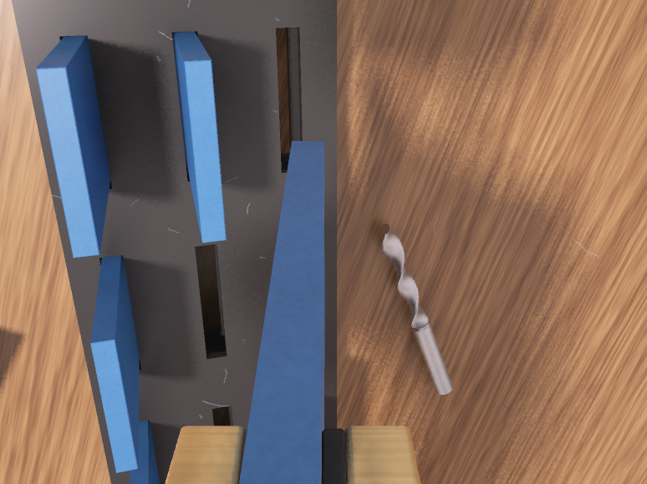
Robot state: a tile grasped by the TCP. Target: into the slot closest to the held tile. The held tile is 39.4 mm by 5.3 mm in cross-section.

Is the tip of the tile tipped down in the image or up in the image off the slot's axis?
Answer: up

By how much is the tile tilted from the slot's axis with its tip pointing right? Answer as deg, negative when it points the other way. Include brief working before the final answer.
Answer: Tip at (309, 245)
50 mm back along its center line: (297, 467)
If it were straight, that would be at (417, 438)
The difference has a component of 116.3 px left
At about 9.0 px/mm, that's 116.3 / 9.0 = 12.9 mm
Its rear end leans asin(12.9 / 50) = 15° that way, so its tip points right
Final answer: 15

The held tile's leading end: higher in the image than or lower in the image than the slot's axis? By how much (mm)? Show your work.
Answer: Tip at (309, 245), slot at (290, 103)
Gap along the axis ≈ 72.6 mm
Pushed straight in, it lands at (249, 137)
Its miss has a component of 31.2 px down in the image
Scale that way ≈ 3.51 px/mm
Offset = 31.2 / 3.51 = 8.9 mm
Final answer: lower, 8.9 mm
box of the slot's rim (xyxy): [275, 27, 303, 173]
